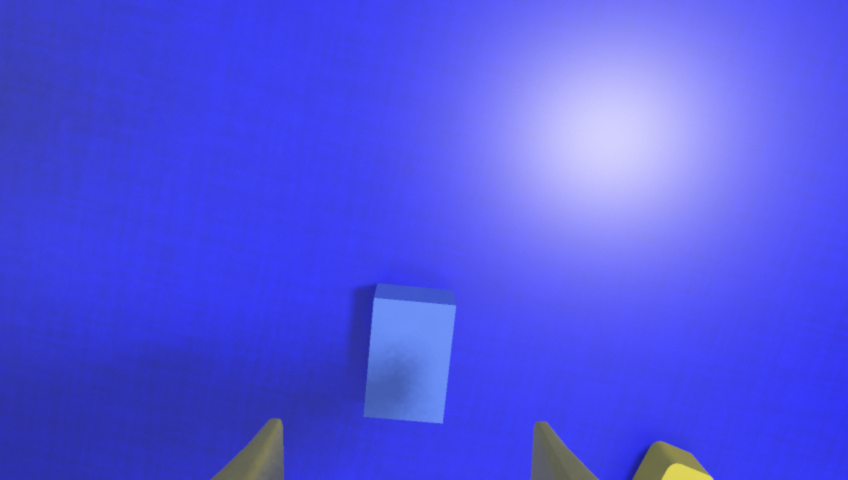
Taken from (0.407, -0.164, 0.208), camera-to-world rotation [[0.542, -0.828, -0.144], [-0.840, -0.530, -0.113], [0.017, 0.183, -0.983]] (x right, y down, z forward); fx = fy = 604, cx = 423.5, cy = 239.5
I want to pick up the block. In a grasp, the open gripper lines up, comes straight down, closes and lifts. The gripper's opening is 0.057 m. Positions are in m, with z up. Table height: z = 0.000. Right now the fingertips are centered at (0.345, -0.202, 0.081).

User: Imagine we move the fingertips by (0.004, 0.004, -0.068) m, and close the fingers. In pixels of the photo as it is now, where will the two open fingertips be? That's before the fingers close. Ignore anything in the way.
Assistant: (321, 330) and (490, 332)

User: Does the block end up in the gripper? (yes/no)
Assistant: yes

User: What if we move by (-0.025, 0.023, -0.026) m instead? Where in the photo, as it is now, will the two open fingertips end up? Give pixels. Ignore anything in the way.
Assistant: (185, 430) and (395, 432)

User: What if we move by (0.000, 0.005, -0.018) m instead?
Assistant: (282, 406) and (504, 408)

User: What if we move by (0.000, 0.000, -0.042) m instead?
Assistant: (313, 376) and (505, 379)
